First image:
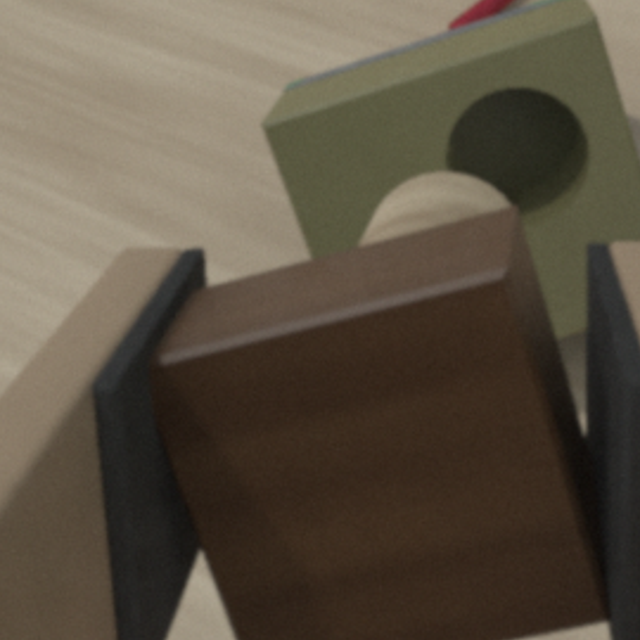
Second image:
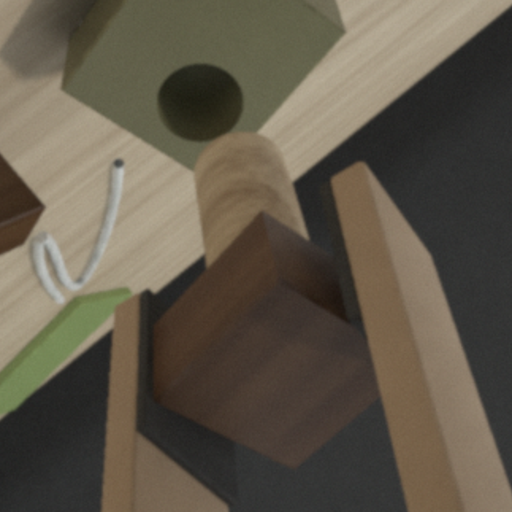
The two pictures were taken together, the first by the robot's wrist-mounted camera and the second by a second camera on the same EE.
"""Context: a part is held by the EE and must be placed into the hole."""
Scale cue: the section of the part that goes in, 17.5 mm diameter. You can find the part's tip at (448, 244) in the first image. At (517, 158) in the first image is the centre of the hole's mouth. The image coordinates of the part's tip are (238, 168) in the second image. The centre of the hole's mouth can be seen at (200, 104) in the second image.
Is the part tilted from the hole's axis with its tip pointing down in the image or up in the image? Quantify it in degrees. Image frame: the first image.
0 deg
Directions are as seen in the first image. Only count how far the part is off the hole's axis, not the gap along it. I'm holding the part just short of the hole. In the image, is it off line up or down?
down
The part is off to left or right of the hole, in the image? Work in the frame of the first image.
Left
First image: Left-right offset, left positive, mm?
8.8 mm
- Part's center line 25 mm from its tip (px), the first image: (424, 324)
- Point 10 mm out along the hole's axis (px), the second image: (201, 127)
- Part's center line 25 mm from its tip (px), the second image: (255, 244)
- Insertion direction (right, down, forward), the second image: [-0.04, -0.68, 0.74]
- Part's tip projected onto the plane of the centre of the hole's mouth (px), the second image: (229, 78)
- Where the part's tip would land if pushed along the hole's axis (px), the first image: (452, 168)
